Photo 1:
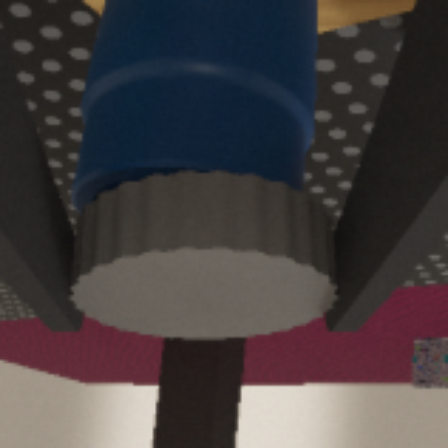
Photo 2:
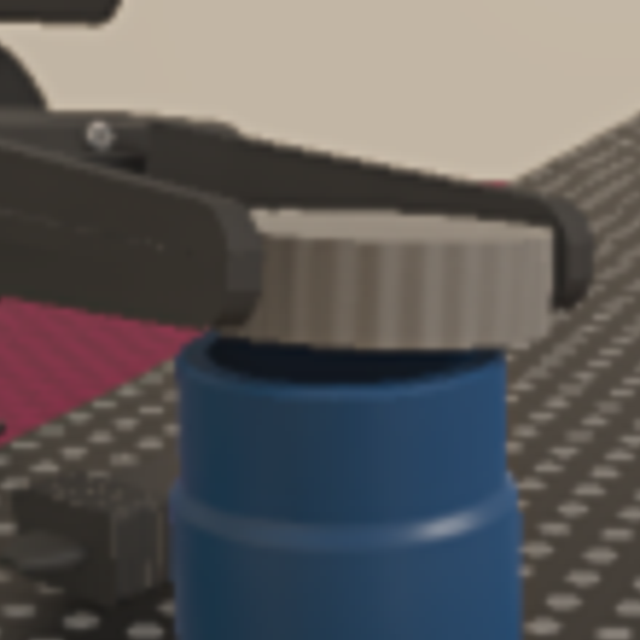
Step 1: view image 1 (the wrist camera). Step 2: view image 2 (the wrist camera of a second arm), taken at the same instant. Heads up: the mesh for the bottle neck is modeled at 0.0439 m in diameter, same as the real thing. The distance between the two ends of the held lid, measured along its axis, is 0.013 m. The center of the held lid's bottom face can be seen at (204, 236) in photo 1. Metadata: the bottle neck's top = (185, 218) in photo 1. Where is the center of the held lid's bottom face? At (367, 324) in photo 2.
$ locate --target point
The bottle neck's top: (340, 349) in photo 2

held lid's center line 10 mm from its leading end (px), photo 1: (204, 285)
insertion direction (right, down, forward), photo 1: [0.10, -0.97, 0.23]
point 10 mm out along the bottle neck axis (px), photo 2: (339, 275)
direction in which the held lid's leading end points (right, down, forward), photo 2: [-0.04, 1.00, -0.09]
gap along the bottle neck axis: 0.30 cm
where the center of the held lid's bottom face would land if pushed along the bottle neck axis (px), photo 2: (367, 345)
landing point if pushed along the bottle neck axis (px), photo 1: (205, 221)
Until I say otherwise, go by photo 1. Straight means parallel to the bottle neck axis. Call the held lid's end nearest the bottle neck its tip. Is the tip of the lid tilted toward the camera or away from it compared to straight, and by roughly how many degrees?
Away from the camera, 4°
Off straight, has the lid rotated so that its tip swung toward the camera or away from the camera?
Away from the camera
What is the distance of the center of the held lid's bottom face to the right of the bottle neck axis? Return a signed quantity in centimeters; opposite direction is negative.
+0.39
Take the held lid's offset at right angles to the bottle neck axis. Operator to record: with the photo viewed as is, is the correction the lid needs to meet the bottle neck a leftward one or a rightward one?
Leftward
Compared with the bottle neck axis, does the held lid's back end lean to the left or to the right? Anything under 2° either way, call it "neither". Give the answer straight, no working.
right
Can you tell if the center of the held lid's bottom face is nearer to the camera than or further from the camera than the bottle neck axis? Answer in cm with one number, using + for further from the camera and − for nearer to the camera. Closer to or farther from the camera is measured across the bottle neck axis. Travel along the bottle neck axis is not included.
+0.05
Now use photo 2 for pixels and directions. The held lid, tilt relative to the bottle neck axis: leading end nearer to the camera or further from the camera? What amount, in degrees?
6° nearer
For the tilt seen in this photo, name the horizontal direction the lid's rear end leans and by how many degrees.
Right, 3°
